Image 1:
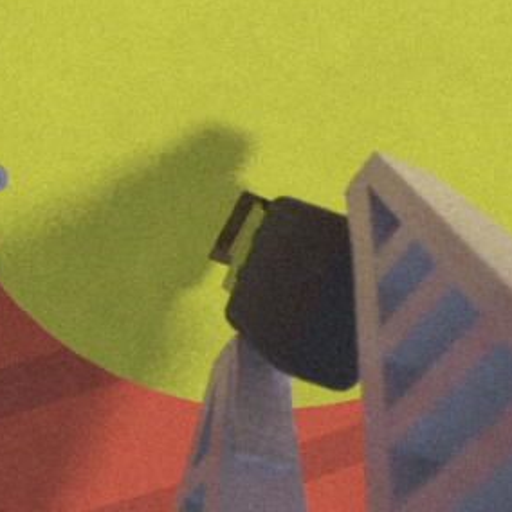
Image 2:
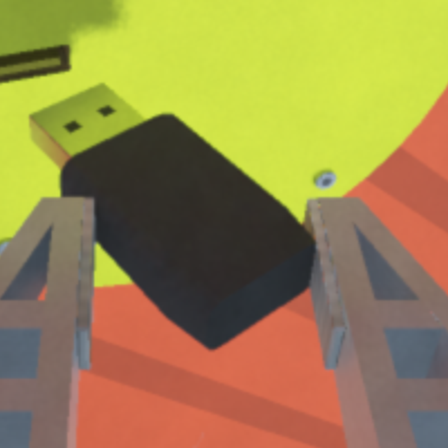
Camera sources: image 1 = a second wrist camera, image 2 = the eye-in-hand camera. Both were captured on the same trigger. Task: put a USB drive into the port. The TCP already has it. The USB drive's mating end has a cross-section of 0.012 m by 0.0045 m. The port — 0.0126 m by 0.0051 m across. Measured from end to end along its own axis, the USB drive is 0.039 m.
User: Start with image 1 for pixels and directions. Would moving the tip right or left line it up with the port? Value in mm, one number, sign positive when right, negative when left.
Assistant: -0.8
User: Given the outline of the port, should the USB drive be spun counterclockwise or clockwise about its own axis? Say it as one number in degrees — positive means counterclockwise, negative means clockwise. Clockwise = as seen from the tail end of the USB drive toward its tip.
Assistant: 0
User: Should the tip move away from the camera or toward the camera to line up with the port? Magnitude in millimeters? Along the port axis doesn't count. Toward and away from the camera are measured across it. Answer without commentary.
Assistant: away, 3.2 mm
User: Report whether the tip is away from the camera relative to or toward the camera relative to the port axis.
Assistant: toward
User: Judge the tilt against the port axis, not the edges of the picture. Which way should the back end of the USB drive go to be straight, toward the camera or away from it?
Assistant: Away from the camera, by 17°.
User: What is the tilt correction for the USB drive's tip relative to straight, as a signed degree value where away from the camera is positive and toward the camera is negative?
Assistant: -17°
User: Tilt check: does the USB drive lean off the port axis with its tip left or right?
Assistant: left
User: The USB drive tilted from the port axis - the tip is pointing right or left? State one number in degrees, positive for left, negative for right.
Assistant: 11
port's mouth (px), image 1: (240, 230)
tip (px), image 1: (251, 252)
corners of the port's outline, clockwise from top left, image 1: (243, 189), (274, 201), (237, 269), (206, 258)
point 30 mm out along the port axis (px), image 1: (268, 339)
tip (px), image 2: (67, 110)
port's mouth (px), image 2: (28, 64)
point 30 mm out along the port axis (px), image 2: (72, 210)
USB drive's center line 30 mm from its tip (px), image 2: (209, 243)
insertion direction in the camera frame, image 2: [-0.27, -0.57, 0.78]
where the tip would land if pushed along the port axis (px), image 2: (48, 53)
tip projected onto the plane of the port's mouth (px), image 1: (240, 210)
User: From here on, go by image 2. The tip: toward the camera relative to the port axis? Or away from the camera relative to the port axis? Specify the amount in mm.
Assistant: toward, 0.9 mm
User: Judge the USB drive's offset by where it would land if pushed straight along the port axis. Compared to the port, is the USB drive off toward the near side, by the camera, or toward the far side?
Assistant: Toward the near side, 0.9 mm.
